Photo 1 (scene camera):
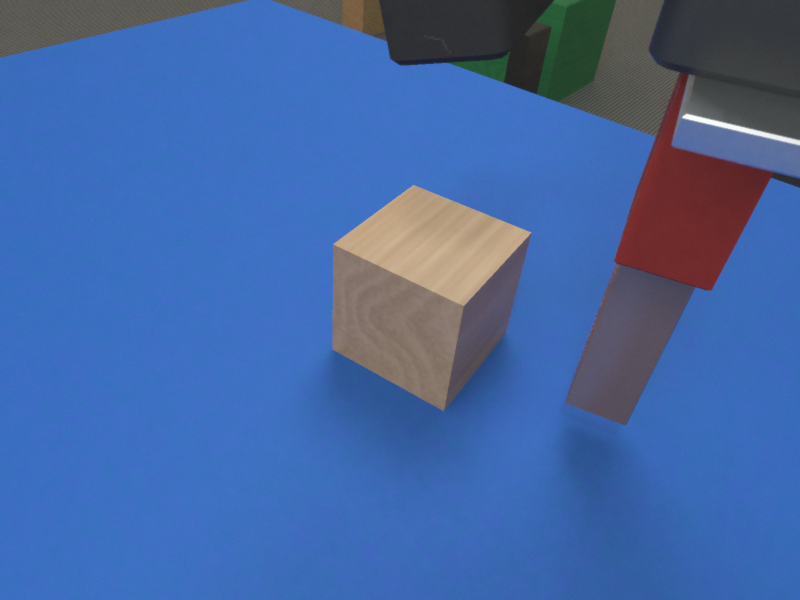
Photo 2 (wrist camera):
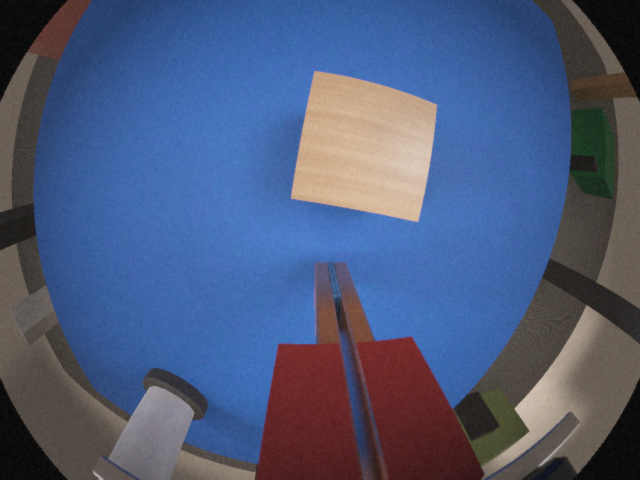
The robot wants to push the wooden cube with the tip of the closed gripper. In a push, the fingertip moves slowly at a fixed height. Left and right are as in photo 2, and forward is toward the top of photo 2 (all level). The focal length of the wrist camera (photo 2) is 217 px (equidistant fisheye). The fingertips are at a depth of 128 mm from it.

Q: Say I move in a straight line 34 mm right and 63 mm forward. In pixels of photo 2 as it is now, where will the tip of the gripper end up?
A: (392, 172)

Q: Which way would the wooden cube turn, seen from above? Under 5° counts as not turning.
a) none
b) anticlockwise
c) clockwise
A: b
